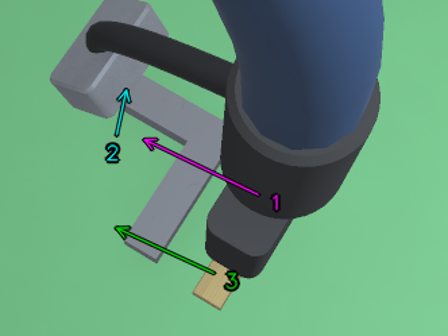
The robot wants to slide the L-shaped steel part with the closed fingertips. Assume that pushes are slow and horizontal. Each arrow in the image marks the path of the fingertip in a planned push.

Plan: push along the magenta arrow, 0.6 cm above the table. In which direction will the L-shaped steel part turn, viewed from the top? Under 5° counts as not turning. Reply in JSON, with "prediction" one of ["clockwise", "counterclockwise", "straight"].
{"prediction": "straight"}
